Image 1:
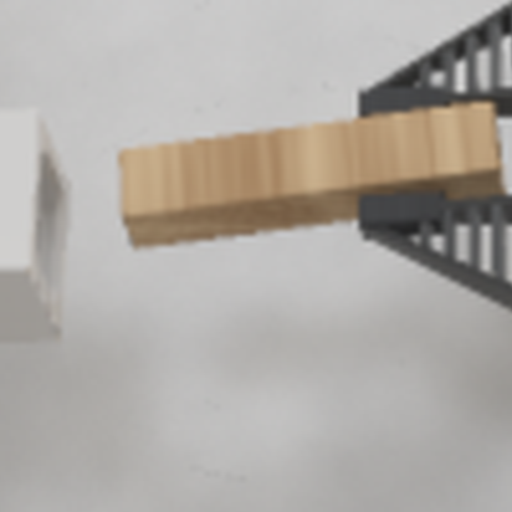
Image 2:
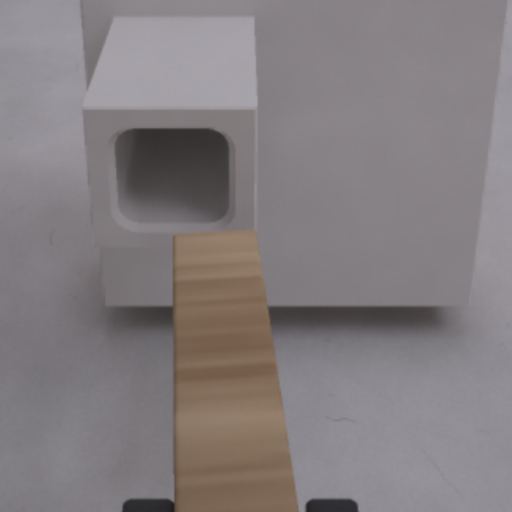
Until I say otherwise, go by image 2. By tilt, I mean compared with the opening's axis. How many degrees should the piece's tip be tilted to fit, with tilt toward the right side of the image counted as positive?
5°

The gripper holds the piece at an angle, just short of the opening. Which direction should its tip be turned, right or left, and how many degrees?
Right, 5 degrees

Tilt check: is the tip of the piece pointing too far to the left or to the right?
left

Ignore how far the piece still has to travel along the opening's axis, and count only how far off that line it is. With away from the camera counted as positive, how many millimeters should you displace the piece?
-7 mm

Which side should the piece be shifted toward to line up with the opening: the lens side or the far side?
the lens side

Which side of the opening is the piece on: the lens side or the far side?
the far side

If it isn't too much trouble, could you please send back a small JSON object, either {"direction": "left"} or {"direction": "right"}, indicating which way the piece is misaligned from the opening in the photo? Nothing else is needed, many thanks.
{"direction": "right"}
